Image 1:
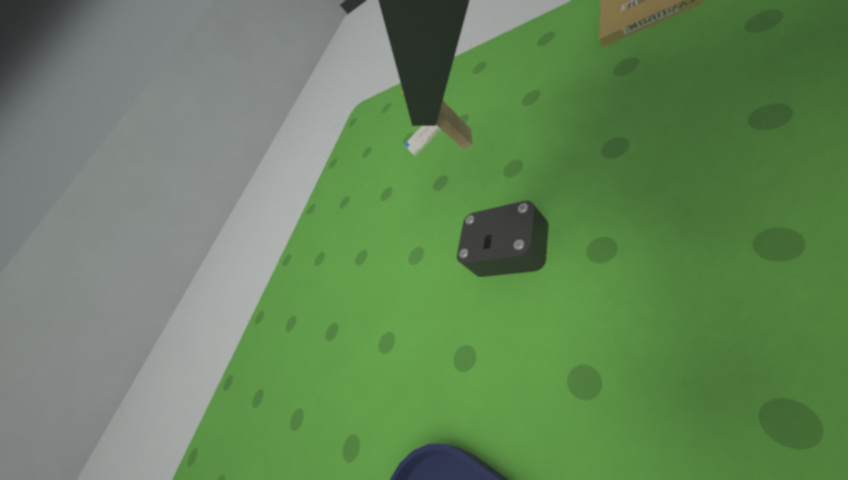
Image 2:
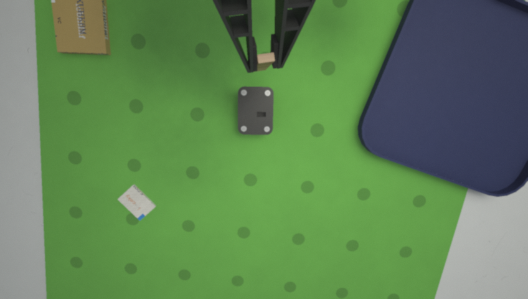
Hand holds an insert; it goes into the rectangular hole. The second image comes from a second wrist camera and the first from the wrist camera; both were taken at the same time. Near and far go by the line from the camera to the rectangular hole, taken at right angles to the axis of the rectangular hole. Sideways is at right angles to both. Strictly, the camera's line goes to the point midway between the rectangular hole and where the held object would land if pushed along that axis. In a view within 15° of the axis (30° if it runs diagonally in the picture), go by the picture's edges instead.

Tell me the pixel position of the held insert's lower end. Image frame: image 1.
[467, 139]
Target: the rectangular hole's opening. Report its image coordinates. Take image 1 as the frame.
[487, 241]
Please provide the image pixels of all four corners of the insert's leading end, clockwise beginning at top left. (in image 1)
[462, 133], [471, 128], [472, 145], [463, 150]
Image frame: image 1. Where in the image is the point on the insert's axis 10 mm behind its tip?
[450, 123]
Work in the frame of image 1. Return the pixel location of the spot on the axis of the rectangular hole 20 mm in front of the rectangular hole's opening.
[466, 222]
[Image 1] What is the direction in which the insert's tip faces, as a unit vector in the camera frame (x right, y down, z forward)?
[0.64, 0.37, 0.67]
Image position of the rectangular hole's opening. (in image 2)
[261, 114]
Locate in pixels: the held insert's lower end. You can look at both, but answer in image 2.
[258, 67]
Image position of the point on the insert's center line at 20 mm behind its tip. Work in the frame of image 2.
[262, 62]
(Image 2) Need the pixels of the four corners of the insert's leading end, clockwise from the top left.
[251, 65], [264, 63], [265, 70], [252, 72]
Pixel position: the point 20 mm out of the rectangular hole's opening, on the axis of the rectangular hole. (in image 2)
[261, 115]
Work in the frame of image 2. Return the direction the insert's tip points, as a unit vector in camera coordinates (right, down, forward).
[-0.13, -0.19, 0.97]
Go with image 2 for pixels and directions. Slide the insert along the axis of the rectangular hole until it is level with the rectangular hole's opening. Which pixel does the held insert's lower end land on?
[260, 79]
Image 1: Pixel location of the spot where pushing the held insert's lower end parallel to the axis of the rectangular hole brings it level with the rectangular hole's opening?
[544, 229]
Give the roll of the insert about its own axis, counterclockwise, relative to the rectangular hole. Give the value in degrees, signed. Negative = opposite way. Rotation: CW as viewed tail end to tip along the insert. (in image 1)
+10
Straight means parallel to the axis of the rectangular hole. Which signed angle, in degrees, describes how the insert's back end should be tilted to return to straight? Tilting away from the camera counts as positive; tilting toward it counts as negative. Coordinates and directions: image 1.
+5°
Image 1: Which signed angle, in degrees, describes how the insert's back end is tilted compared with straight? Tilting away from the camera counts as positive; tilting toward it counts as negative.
-5°
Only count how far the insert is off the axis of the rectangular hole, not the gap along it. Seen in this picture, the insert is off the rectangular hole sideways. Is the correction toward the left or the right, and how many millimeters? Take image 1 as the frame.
Toward the left, 24 mm
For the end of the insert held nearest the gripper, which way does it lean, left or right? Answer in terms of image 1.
left
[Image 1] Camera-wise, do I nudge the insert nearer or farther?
farther
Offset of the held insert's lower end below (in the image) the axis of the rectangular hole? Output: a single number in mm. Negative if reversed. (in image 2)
-31
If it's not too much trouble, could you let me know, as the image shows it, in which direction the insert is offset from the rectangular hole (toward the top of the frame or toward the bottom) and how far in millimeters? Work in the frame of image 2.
Toward the top of the frame, 31 mm
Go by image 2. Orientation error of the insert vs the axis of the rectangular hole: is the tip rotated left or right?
left
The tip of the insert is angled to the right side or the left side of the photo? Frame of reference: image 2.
It is angled to the left side.
